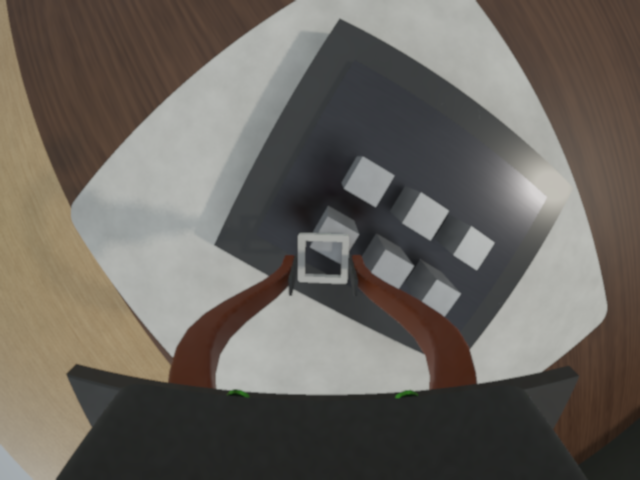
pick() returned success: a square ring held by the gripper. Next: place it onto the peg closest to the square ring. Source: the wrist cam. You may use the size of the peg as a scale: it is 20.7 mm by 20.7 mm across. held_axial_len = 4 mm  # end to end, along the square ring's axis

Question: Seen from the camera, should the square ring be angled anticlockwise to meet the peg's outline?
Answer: No

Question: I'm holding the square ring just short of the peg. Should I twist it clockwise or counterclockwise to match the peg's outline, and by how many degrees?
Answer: Clockwise, 28 degrees.

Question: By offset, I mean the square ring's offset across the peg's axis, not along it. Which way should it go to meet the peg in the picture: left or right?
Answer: Right

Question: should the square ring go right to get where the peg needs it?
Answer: yes

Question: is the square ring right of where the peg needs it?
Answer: no

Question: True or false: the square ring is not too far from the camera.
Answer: False
